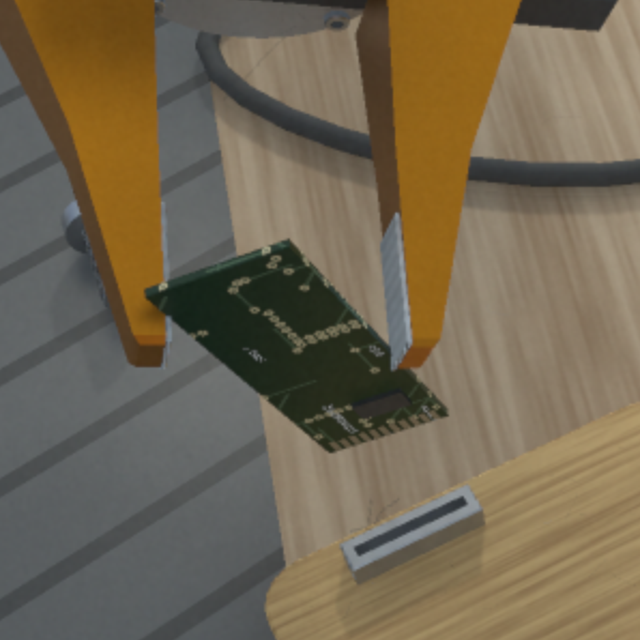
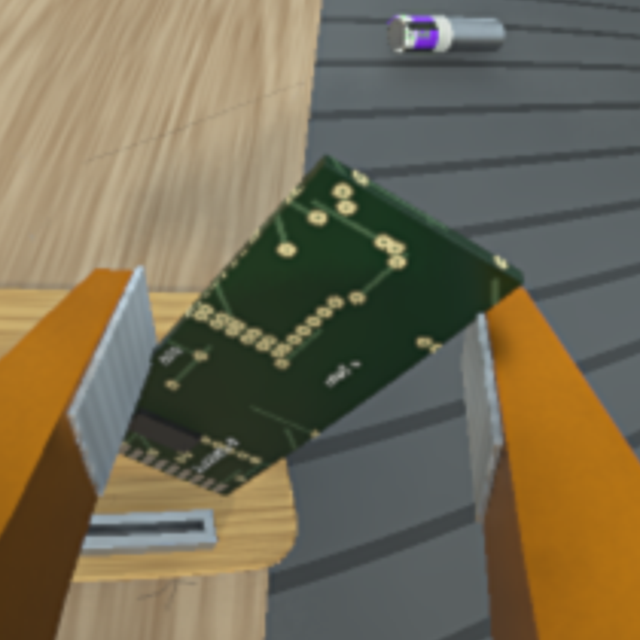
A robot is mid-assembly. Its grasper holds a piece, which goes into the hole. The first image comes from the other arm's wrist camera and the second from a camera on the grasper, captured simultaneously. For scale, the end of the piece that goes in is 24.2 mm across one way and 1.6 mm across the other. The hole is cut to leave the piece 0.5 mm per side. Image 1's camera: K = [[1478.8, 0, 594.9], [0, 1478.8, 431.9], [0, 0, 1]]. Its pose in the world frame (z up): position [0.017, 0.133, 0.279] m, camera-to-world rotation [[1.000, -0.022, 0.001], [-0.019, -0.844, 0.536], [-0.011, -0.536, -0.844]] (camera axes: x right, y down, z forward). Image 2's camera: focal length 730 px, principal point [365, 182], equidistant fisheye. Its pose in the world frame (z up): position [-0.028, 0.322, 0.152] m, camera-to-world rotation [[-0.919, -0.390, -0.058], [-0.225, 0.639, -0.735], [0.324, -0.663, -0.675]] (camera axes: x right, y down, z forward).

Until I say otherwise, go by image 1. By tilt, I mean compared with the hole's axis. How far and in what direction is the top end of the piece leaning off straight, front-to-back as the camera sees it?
4° toward the camera
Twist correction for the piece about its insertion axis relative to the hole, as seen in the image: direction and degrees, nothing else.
counterclockwise 19°
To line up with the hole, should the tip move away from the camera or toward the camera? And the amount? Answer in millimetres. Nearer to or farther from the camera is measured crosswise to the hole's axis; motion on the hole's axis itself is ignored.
Away, 0.2 mm
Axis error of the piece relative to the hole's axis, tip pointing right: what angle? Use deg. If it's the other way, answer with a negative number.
18
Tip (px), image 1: [388, 431]
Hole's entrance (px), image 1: [411, 525]
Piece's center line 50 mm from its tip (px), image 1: [258, 308]
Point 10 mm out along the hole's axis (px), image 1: [405, 501]
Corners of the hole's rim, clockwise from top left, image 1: [353, 547], [463, 495], [468, 504], [358, 556]
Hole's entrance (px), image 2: [141, 528]
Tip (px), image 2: [156, 465]
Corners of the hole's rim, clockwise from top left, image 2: [76, 524], [203, 519], [205, 531], [77, 537]
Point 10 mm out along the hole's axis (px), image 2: [144, 514]
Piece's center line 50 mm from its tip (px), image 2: [349, 296]
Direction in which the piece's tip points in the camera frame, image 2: [-0.59, 0.61, 0.52]
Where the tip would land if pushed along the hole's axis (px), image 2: [141, 528]
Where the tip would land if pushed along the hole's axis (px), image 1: [411, 526]
